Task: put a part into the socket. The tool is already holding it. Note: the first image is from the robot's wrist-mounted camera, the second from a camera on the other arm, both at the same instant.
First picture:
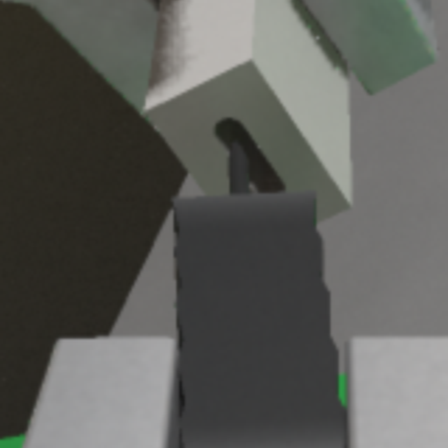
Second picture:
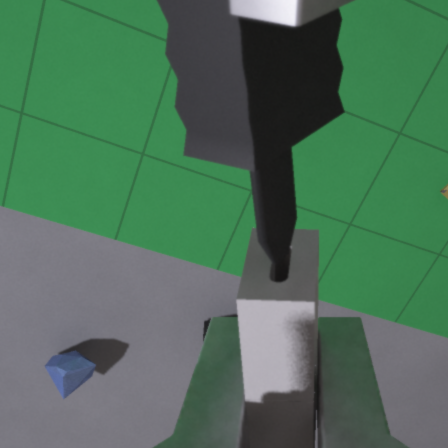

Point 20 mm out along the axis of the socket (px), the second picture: (275, 103)
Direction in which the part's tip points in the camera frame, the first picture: [-0.08, -0.59, 0.80]
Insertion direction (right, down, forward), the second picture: [0.00, 0.81, 0.59]
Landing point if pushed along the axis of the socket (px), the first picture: (236, 145)
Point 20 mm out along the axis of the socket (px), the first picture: (240, 342)
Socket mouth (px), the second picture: (280, 261)
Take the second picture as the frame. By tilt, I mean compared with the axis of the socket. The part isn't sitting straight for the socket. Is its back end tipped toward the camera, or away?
Away
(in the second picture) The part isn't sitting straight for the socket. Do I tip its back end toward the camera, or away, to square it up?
Toward
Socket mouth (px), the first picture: (250, 160)
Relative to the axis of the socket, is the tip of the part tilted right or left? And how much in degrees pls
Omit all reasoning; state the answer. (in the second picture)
3° right
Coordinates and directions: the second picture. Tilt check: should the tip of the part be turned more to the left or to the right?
left
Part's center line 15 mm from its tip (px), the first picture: (247, 296)
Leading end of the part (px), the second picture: (280, 258)
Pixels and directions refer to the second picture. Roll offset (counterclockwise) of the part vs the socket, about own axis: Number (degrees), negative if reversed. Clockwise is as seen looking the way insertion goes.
-29
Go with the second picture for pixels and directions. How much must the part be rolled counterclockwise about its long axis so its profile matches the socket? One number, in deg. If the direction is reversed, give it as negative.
29
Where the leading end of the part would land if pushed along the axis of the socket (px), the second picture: (281, 269)
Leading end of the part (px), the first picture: (236, 159)
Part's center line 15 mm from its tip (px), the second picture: (269, 136)
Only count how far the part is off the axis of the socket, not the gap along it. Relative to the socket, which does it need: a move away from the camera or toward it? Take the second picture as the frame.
away
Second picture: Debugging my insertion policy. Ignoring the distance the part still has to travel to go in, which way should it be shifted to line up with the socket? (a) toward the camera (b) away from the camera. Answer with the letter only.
b
